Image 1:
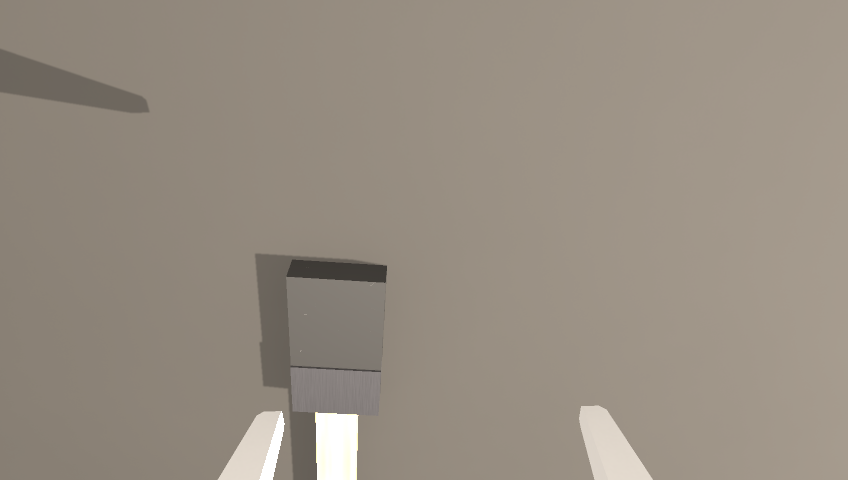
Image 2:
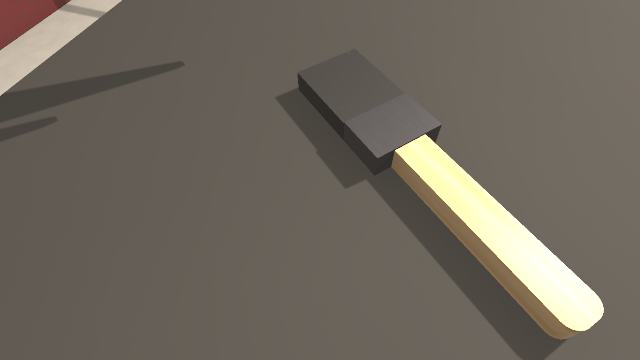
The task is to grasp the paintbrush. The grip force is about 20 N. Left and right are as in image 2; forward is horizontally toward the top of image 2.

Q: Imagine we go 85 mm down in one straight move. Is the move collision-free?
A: Yes.
